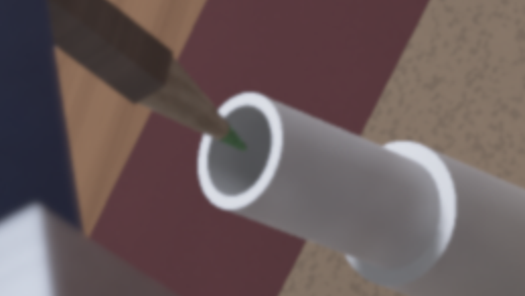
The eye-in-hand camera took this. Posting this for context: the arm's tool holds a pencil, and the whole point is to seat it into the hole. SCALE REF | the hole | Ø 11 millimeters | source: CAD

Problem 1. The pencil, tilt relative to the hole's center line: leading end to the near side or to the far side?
far side
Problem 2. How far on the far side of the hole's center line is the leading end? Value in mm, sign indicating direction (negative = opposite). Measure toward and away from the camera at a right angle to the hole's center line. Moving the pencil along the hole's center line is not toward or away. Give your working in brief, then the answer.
Leading end at (244, 148), hole at (238, 150)
Gap along the axis ≈ 4.8 mm
Pushed straight in, it lands at (277, 161)
Its miss has a component of 40.4 px to the near side
Scale that way ≈ 5.95 px/mm
Offset = 40.4 / 5.95 = 6.8 mm
Answer: -6.8
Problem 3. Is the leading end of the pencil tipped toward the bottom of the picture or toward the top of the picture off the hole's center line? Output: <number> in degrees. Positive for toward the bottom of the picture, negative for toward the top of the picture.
+11
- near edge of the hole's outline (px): (268, 162)
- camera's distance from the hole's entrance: 14.9 cm
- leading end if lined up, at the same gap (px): (206, 137)
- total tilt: 15°
